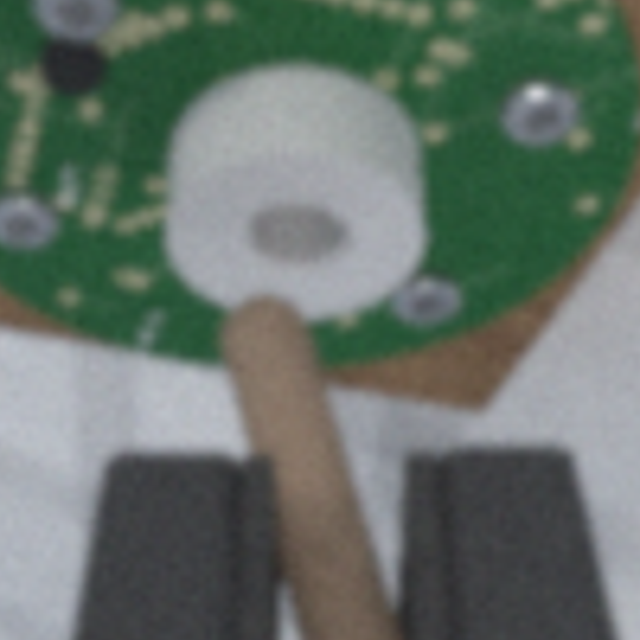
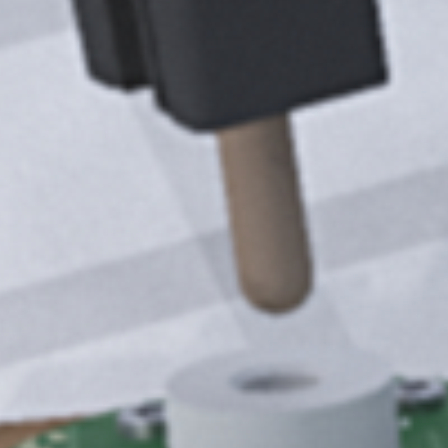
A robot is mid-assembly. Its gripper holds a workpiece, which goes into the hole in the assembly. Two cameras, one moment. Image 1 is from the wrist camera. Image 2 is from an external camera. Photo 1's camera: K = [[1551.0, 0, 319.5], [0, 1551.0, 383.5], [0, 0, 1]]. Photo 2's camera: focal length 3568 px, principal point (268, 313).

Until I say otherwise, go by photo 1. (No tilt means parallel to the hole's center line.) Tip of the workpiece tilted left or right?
Left
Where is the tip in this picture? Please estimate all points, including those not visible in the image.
(255, 305)
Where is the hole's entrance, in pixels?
(295, 241)
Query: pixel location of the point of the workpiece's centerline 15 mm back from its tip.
(305, 480)
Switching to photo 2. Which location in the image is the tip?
(281, 314)
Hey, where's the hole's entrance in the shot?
(278, 377)
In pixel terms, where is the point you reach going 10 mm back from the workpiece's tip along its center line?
(263, 192)
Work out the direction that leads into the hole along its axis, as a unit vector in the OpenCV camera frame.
[0.08, 0.96, 0.27]
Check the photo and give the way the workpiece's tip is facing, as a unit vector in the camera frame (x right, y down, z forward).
[0.15, 0.99, 0.05]
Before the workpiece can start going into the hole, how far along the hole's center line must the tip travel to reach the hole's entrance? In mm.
6 mm
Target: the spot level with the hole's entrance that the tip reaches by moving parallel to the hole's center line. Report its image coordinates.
(287, 387)
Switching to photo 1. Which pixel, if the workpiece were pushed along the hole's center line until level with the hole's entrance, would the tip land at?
(256, 239)
